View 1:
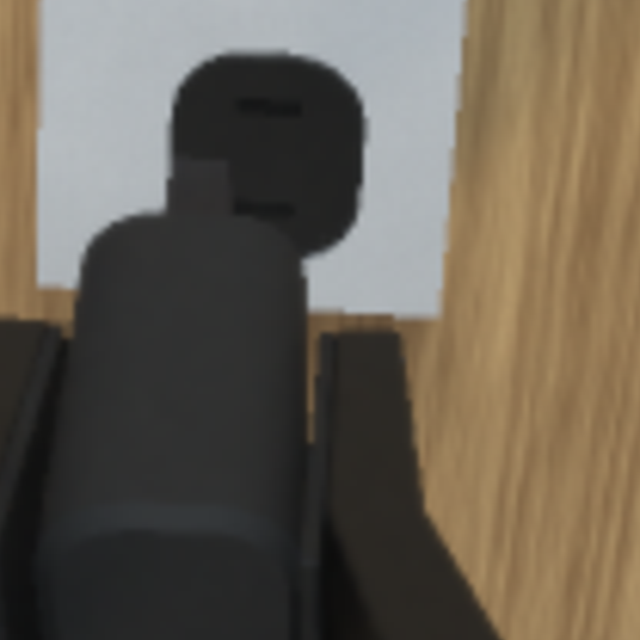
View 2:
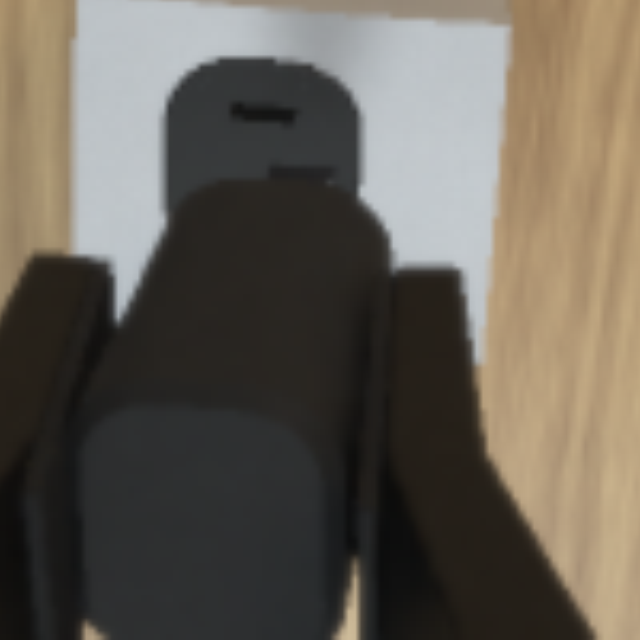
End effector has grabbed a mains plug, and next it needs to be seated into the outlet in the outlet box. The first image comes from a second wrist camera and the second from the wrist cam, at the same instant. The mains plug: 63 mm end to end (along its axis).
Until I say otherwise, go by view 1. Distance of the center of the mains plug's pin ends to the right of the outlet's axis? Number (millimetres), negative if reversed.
-5.4
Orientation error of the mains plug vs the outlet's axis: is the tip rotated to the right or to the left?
Left
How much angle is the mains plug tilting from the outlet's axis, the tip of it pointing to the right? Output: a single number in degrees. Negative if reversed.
-3.8
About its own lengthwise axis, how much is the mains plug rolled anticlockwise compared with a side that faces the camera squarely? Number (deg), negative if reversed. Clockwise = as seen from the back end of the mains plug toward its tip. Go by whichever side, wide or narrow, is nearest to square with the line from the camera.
5.5
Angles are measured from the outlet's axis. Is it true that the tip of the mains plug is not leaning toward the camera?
No
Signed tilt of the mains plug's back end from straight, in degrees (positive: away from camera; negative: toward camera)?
+5.8°
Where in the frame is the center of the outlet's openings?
x=266, y=159
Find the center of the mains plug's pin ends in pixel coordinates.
x=203, y=213
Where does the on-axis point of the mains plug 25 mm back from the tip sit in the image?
x=193, y=358
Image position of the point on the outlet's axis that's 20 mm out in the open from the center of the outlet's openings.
x=252, y=245
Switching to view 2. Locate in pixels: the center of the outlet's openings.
x=261, y=165
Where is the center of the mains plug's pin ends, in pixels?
x=304, y=228
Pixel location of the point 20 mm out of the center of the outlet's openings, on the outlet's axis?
x=242, y=258
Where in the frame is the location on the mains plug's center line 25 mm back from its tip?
x=270, y=333
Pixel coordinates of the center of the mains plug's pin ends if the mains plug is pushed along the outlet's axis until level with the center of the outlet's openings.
x=313, y=167
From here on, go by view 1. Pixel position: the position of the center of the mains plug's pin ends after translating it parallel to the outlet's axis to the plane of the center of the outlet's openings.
x=215, y=158
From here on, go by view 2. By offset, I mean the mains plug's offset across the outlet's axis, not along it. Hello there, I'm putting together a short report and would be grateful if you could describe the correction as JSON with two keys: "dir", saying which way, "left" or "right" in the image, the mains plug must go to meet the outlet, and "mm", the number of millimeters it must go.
{"dir": "left", "mm": 5.4}
